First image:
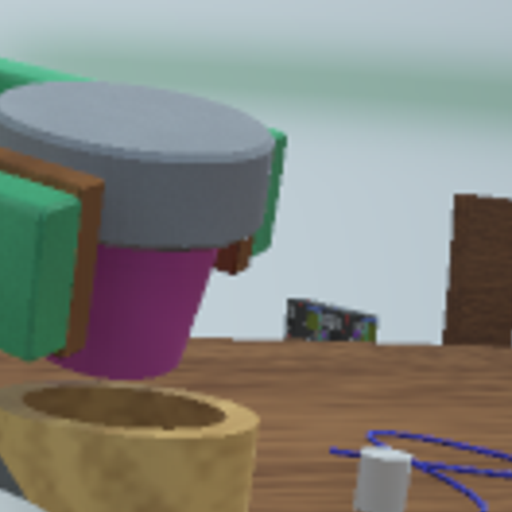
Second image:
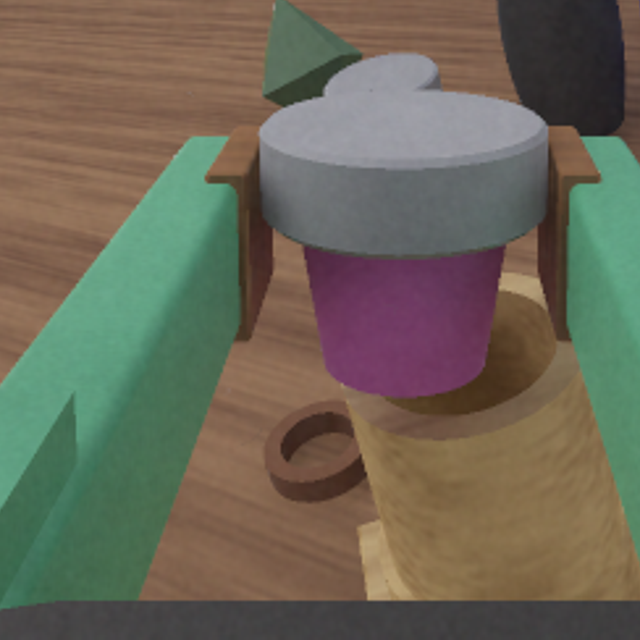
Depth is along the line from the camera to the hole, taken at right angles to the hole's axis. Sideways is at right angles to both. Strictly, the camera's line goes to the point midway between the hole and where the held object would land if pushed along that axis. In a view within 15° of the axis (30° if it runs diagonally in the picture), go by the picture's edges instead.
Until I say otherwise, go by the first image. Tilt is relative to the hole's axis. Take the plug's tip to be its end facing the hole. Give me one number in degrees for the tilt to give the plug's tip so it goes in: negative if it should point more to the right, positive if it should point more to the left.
-4°
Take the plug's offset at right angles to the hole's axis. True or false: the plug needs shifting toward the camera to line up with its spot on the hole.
True
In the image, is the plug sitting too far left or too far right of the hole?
Left
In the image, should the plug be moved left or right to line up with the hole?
Right
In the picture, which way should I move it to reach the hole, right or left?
right
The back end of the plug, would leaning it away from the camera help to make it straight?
Yes
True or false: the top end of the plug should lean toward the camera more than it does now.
False
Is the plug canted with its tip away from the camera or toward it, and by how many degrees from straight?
Tip away from the camera, 17°
